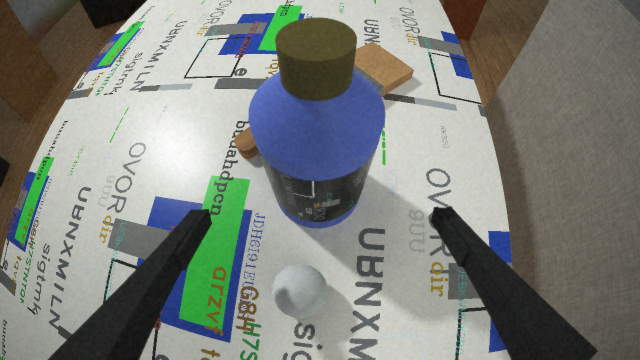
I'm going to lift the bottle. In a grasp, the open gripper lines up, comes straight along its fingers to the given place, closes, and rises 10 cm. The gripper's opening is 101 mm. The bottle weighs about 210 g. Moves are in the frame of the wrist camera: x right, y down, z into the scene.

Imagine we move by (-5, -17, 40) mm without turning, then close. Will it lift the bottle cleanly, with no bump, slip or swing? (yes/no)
yes
